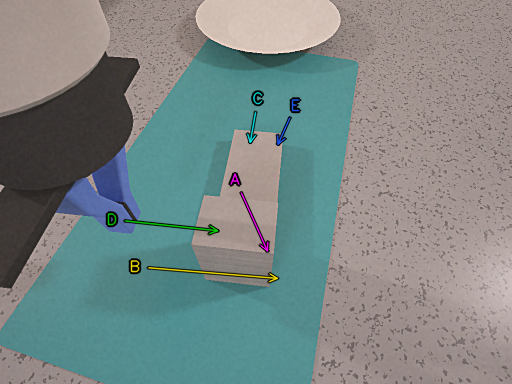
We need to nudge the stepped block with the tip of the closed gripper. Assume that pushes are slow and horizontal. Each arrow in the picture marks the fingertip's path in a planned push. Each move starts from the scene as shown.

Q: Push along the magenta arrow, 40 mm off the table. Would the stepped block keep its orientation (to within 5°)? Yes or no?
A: Yes

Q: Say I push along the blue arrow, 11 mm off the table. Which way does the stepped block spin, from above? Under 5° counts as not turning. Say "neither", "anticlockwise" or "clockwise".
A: neither

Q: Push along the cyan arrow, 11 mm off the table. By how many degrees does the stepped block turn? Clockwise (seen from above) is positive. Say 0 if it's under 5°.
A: 0
